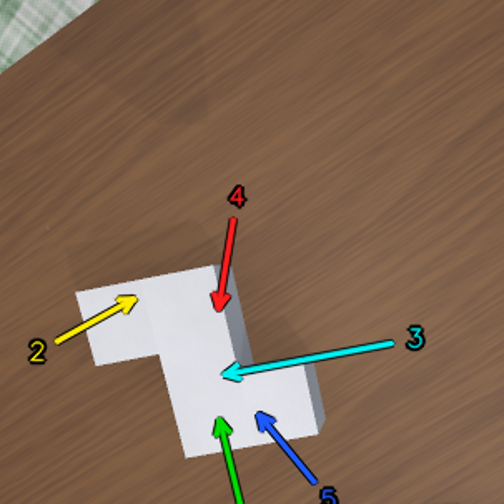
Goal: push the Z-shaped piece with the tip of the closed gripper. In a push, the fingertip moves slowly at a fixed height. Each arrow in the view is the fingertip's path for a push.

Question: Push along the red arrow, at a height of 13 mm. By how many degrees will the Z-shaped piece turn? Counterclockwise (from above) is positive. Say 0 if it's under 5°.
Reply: 0
